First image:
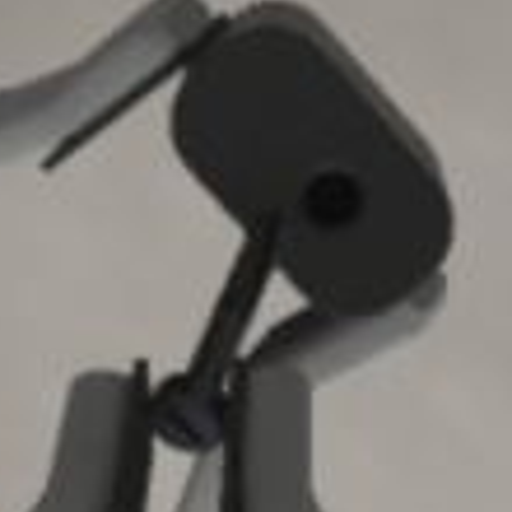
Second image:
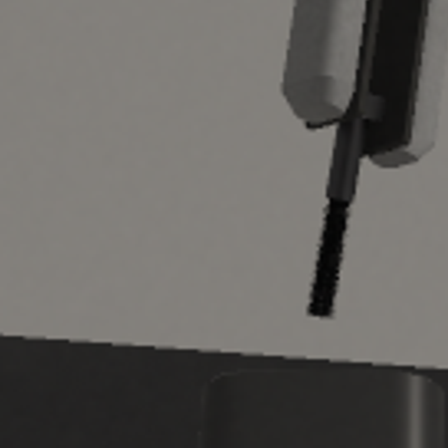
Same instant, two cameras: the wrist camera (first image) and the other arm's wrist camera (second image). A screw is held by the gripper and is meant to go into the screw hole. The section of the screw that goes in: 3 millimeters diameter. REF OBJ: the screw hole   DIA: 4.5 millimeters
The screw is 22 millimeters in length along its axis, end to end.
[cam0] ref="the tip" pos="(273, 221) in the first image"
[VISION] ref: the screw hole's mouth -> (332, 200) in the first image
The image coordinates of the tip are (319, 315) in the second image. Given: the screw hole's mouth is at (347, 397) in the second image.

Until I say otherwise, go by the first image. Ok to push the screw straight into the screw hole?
No. Tilt the screw's tail end 15° to the right and 28° toward the top of the picture, pivoting on its tip. Shift the screw 4.4 mm to the right. Then slide it straight in.
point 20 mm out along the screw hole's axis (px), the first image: (334, 253)
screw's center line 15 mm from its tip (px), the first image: (215, 354)
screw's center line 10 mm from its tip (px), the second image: (336, 217)
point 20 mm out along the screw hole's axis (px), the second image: (350, 222)
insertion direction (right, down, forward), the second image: [0.00, 0.94, -0.33]
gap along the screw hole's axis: 7.5 mm
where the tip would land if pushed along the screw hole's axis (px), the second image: (318, 383)
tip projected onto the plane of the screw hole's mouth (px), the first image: (275, 202)

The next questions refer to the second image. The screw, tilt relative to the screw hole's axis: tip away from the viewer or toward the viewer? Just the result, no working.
away

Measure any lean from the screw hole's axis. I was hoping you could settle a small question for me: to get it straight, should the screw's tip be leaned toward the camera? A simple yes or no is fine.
Yes
